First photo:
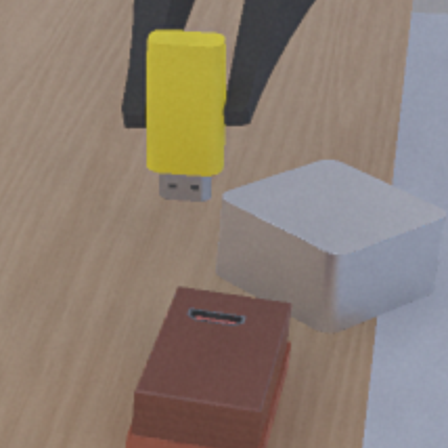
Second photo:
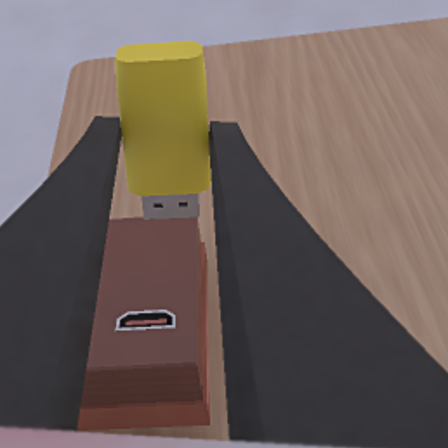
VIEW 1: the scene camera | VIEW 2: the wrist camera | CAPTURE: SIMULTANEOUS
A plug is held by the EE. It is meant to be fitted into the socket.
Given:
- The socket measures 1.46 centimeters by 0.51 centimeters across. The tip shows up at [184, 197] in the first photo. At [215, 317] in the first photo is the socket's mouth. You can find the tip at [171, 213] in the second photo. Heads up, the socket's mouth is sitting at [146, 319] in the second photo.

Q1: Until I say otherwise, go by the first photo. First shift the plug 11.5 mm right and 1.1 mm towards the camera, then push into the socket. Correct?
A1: No. Swing the plug's rear end 4° right, pivoting on its tip. Then make that move, and guide it straight in.
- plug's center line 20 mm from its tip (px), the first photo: [185, 129]
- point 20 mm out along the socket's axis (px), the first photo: [222, 253]
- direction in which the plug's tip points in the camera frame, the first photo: [0.01, 0.83, 0.55]
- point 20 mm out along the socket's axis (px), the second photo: [135, 263]
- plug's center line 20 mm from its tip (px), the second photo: [166, 145]
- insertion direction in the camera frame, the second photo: [0.15, 0.88, 0.46]
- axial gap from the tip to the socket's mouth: 35.2 mm
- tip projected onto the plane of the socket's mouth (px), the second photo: [188, 316]
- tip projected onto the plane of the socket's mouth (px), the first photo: [175, 312]
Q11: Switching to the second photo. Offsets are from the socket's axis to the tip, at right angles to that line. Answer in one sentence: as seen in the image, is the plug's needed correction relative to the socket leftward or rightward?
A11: Its needed correction is leftward.
